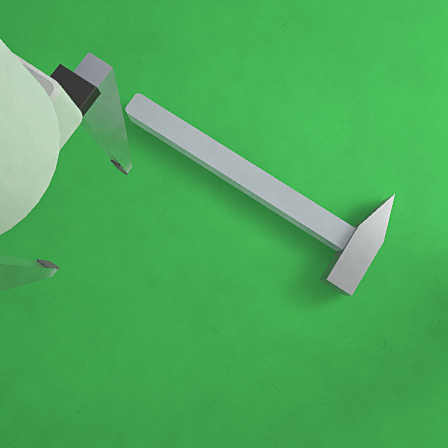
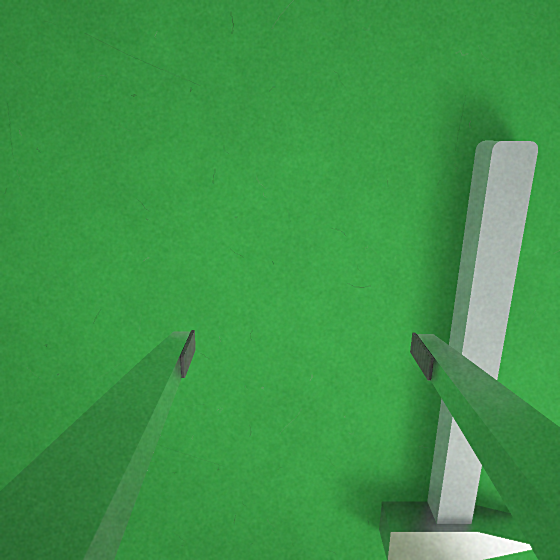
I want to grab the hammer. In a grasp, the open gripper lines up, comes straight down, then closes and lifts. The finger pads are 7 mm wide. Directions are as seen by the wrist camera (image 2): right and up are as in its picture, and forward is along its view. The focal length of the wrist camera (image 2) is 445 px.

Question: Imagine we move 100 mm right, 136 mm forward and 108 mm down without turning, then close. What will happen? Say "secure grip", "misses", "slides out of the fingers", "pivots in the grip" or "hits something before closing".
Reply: secure grip

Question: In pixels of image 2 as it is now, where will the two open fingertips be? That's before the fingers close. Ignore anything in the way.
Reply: [392, 480] and [504, 481]
